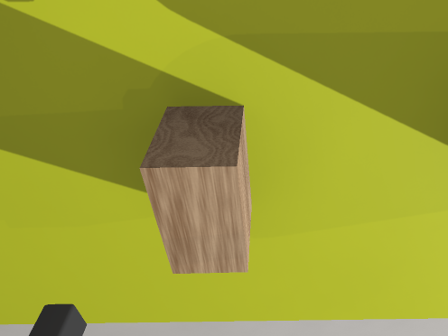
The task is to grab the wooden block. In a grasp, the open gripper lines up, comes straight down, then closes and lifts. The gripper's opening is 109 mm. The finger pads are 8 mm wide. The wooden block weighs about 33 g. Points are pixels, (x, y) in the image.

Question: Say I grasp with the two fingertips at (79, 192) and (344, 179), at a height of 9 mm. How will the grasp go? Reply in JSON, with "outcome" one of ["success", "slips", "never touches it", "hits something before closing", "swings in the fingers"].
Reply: {"outcome": "success"}
